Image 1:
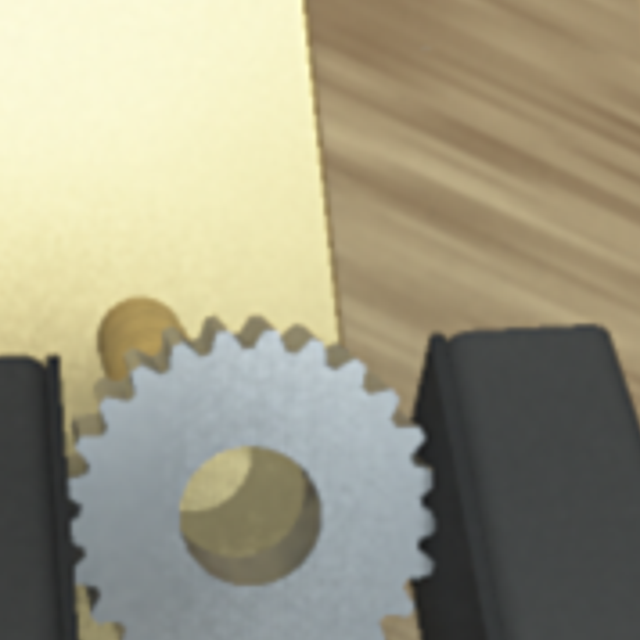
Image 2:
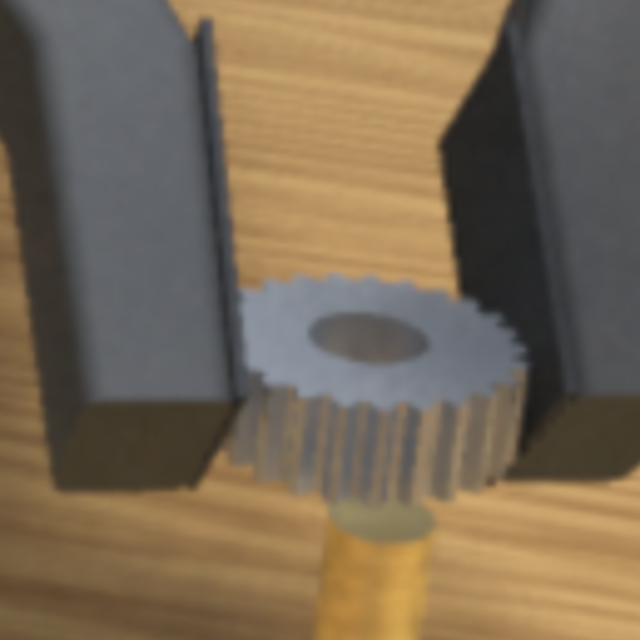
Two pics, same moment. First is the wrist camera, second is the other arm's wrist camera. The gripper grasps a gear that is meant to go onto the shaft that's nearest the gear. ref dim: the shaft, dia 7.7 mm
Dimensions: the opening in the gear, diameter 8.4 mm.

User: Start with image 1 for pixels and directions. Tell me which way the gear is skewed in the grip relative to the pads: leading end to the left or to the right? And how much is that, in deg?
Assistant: 0°
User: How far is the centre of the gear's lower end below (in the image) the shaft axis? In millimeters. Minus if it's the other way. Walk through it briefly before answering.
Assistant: Leading end at (236, 490), shaft at (191, 452)
Gap along the axis ≈ 6.2 mm
Pushed straight on, it lands at (225, 469)
Its miss has a component of 17.0 px toward the bottom of the picture
Scale that way ≈ 15.17 px/mm
Offset = 17.0 / 15.17 = 1.1 mm
Answer: 1.1
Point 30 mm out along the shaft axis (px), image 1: (243, 568)
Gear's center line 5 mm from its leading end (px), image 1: (245, 508)
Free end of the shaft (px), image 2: (381, 516)
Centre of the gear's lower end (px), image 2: (357, 431)
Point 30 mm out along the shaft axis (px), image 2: (433, 117)
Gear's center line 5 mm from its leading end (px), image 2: (364, 367)
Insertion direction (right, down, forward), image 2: [-0.08, 0.91, 0.40]
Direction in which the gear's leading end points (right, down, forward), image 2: [-0.07, 0.91, 0.40]
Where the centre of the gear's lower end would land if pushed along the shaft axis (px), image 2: (347, 508)
